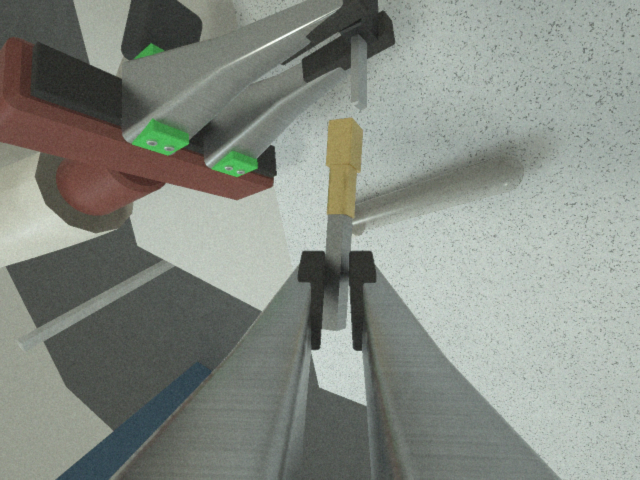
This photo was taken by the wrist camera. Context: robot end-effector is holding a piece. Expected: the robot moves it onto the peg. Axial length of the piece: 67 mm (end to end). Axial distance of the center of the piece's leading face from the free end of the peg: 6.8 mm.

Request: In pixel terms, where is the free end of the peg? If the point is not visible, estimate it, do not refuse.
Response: [359, 107]
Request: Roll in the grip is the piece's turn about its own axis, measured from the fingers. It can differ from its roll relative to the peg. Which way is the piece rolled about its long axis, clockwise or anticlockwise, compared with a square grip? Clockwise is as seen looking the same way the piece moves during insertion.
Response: Anticlockwise
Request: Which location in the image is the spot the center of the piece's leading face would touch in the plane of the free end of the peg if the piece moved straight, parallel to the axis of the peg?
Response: [346, 105]
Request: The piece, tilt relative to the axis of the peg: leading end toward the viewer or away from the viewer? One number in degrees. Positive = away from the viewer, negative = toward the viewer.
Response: -2
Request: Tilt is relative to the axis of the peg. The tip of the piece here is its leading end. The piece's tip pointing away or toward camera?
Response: toward
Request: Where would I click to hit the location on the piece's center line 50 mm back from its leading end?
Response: [336, 274]
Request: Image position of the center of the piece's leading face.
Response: [346, 124]
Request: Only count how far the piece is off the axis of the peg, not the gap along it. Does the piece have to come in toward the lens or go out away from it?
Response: out
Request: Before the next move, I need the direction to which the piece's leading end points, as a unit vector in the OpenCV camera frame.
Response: [0.07, -1.00, 0.07]
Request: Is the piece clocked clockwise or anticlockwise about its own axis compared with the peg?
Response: Clockwise
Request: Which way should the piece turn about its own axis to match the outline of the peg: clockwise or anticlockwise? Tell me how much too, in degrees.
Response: Anticlockwise, 12°
